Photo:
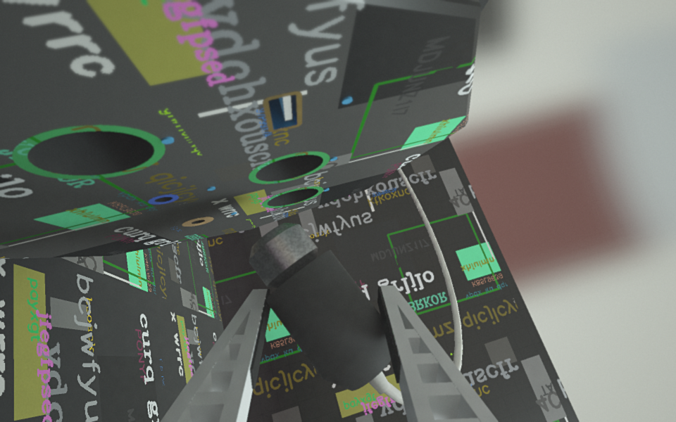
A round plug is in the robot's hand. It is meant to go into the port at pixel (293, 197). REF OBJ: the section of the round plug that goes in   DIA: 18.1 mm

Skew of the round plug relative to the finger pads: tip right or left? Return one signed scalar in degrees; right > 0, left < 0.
-36

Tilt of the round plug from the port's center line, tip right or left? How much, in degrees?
Left, 22°
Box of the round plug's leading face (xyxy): [251, 222, 287, 249]

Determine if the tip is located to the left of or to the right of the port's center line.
Left

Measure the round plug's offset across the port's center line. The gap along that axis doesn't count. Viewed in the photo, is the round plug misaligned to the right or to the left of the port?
Left
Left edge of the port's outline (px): [267, 204]
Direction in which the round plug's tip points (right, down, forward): [-0.61, -0.78, 0.13]
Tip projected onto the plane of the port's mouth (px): [258, 191]
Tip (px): [269, 236]
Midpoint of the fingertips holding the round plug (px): [324, 295]
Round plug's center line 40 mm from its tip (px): [354, 349]
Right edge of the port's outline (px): [318, 191]

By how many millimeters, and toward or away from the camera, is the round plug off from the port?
18.6 mm toward the camera.

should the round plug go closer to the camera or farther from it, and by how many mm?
farther from the camera, 18.6 mm
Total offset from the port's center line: 21.2 mm
